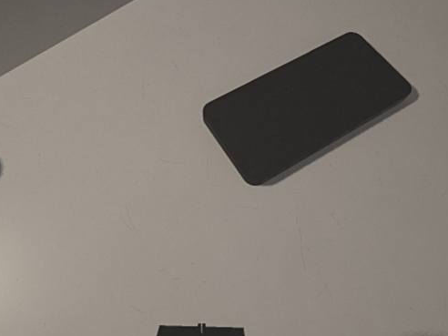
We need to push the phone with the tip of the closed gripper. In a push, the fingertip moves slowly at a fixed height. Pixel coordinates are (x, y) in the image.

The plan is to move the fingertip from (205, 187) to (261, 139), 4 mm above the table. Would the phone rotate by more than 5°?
No.
